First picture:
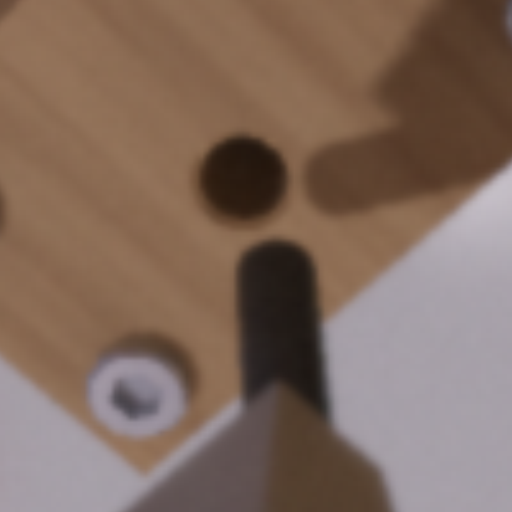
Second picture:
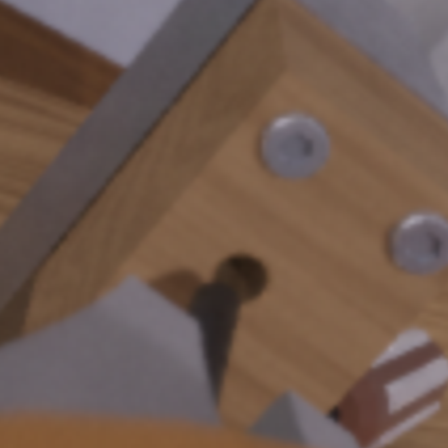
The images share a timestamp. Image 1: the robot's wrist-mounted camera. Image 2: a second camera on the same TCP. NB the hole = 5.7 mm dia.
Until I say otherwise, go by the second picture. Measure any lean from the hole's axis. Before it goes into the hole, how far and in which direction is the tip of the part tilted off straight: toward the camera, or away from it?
5° away from the camera
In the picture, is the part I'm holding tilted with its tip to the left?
No
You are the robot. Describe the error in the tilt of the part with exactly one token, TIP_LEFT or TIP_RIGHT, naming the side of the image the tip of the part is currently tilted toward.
TIP_RIGHT
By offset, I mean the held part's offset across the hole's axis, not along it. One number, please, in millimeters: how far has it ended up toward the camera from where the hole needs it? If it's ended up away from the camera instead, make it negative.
+1.7 mm
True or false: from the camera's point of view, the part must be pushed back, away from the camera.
True
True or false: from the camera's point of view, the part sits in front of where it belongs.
True
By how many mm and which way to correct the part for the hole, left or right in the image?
2.6 mm right
